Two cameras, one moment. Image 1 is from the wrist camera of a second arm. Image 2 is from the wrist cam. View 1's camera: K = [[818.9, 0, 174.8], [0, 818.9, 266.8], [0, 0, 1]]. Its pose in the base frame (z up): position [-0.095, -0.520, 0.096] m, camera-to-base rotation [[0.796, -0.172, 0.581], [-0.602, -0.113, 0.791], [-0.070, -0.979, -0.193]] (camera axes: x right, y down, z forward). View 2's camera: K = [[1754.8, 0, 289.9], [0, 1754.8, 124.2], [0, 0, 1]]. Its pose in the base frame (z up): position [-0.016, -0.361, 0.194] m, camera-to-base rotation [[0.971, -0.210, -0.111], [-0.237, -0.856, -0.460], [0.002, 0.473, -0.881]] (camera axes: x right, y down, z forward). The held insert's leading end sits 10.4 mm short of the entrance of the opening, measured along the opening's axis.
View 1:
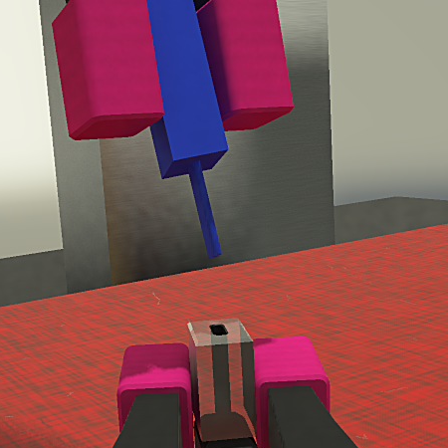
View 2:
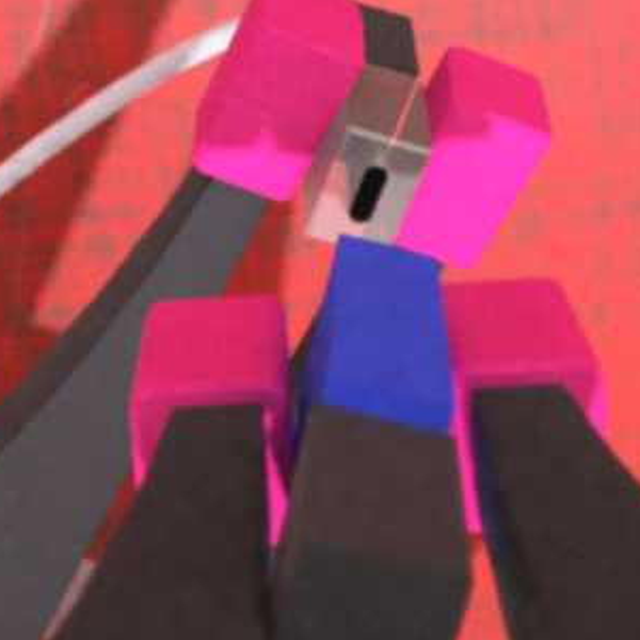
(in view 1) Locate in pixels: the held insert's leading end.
[215, 256]
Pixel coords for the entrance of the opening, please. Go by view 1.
[218, 329]
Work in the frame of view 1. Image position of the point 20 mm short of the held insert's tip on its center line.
[181, 111]
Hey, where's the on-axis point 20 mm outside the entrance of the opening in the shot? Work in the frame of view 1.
[210, 183]
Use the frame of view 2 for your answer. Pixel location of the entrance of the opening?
[368, 195]
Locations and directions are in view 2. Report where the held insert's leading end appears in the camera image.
[368, 273]
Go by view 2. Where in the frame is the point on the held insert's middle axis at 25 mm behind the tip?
[367, 379]
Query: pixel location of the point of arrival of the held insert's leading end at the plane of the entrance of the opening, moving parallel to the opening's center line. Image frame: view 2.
[363, 206]
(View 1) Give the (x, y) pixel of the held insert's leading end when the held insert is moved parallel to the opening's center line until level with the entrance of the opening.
[219, 331]
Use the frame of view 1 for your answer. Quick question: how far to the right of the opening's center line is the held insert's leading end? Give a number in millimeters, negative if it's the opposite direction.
0
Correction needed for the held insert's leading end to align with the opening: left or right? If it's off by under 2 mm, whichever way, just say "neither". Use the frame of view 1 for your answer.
neither
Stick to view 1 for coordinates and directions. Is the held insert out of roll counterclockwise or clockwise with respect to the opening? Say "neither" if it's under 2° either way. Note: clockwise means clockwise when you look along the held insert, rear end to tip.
Counterclockwise
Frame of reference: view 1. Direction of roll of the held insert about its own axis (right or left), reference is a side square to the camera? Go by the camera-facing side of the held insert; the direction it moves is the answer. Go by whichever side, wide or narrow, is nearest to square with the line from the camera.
Right
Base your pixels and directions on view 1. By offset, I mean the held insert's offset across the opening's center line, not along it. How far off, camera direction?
1 mm too close to the camera.
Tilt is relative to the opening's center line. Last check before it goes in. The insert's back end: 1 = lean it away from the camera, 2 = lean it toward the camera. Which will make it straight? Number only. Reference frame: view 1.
2
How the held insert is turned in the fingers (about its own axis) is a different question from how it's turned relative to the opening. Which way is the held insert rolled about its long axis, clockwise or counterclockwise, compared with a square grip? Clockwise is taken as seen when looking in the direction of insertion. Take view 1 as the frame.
Clockwise
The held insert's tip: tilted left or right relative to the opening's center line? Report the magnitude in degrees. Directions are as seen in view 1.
Right, 10°
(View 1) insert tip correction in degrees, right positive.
-10
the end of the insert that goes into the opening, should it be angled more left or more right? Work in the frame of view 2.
left
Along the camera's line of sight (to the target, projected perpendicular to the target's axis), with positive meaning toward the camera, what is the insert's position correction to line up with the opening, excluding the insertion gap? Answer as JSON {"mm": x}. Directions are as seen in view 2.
{"mm": 1}
